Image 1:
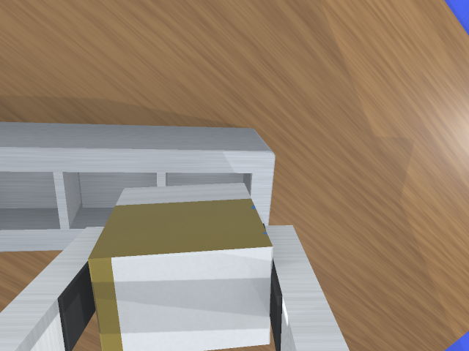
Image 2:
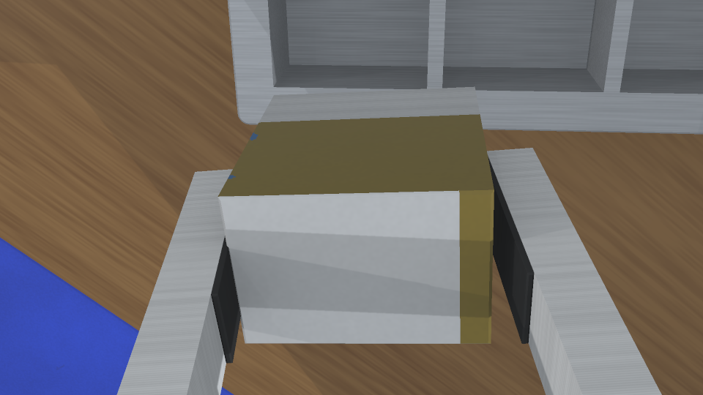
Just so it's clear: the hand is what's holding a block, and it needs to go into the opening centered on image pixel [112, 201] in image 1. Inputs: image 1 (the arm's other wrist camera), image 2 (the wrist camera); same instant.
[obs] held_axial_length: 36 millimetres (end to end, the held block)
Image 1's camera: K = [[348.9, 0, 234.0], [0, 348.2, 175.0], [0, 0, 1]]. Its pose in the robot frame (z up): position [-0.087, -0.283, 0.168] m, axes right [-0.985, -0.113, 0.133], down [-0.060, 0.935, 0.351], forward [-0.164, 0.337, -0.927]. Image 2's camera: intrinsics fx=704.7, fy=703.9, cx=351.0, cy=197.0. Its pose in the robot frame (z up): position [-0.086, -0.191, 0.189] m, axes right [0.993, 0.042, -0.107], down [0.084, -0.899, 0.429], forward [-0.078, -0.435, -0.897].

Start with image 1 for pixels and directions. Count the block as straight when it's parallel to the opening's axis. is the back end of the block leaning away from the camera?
no
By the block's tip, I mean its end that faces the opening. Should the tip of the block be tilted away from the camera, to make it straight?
No
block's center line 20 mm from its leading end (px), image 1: [186, 259]
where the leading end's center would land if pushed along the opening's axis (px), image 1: [186, 174]
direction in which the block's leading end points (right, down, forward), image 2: [0.09, -0.47, 0.88]
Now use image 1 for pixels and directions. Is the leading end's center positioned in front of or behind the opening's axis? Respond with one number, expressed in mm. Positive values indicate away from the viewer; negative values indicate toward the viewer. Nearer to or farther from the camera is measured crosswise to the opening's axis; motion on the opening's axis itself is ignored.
-17.7
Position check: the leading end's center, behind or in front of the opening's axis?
in front
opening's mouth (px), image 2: [527, 35]
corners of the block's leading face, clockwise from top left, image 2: [274, 94], [474, 86], [474, 208], [290, 212]
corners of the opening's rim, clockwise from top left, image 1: [62, 171], [156, 172], [158, 227], [69, 229]
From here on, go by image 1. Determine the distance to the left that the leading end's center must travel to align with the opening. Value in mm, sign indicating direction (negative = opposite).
+24.6
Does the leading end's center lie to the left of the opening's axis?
no
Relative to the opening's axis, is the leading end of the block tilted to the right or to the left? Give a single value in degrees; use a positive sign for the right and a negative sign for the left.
+1
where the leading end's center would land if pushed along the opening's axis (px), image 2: [390, 86]
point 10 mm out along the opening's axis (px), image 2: [533, 46]
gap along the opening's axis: 38.9 mm
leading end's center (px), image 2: [376, 153]
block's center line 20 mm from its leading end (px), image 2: [368, 211]
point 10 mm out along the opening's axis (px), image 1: [107, 212]
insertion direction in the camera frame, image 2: [0.11, -0.43, 0.90]
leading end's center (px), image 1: [187, 221]
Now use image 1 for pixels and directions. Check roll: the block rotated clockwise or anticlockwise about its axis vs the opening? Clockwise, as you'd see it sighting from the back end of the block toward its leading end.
anticlockwise
